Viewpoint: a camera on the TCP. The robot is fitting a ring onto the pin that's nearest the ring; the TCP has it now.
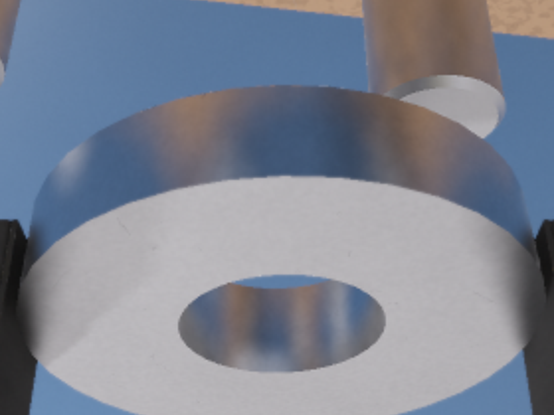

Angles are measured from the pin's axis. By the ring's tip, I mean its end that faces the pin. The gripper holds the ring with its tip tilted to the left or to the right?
The tip is tilted to the left.
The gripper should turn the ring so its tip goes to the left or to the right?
So the tip goes to the right.
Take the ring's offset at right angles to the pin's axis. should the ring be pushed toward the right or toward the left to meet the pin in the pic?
toward the right
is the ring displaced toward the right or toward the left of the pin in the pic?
toward the left
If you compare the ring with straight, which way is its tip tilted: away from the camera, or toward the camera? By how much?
Away from the camera, 5 degrees
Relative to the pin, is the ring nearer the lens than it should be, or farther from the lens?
Nearer
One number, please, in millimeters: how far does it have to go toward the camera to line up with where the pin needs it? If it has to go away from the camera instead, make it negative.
-7.5 mm
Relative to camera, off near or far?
Near
